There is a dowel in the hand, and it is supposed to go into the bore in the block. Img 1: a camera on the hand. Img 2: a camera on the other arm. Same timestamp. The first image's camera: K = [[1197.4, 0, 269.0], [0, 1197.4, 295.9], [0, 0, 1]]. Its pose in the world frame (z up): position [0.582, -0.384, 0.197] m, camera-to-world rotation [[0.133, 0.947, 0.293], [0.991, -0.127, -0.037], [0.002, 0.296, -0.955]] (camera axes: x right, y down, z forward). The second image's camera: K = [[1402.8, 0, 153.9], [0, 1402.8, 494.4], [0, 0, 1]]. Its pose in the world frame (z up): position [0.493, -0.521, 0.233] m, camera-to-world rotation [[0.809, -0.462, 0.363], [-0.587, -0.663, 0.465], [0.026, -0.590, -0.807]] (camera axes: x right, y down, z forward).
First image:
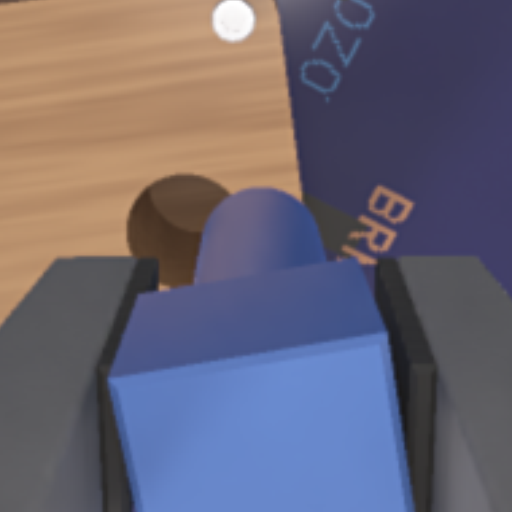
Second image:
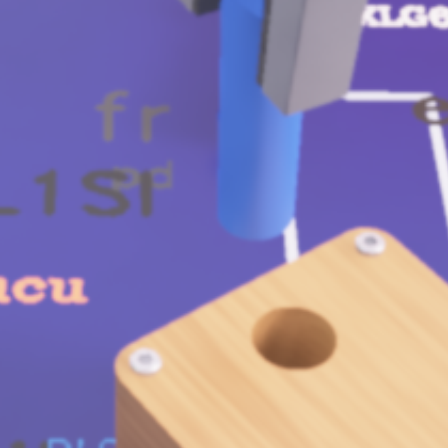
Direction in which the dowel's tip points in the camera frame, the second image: [0.02, 0.58, 0.81]
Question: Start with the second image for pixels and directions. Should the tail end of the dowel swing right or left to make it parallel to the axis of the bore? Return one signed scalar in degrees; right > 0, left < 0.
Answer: 3
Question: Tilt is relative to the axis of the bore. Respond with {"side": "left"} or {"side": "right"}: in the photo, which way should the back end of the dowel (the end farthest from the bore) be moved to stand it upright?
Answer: {"side": "right"}
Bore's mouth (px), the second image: (294, 338)
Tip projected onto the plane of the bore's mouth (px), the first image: (261, 198)
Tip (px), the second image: (255, 216)
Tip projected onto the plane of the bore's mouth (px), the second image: (244, 311)
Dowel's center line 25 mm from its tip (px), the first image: (263, 301)
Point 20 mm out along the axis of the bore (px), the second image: (306, 257)
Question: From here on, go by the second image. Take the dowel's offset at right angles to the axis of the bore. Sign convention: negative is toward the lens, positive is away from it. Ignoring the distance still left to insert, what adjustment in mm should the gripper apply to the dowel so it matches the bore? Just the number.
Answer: -5
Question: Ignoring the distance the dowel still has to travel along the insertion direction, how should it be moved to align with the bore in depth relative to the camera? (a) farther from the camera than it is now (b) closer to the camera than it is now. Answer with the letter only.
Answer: b
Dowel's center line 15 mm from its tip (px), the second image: (258, 146)
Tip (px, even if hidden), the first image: (261, 243)
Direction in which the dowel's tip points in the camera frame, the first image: [-0.02, -0.25, 0.97]
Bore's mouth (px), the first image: (186, 232)
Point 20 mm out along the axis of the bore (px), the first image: (174, 276)
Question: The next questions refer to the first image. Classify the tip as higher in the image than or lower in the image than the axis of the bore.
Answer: Higher
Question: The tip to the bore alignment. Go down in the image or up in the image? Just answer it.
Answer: Down
